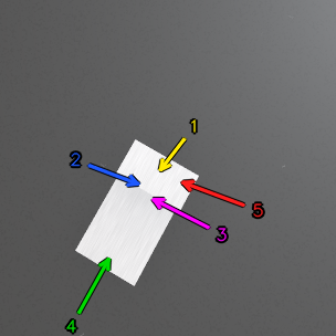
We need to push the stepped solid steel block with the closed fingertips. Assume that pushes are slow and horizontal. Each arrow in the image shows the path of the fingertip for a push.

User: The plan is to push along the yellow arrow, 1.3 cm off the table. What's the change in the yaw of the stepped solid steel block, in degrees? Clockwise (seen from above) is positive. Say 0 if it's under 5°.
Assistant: 0

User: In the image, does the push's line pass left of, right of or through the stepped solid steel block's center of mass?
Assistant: Through it

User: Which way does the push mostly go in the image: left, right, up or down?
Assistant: down

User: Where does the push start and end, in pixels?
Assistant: From (184, 139) to (160, 169)
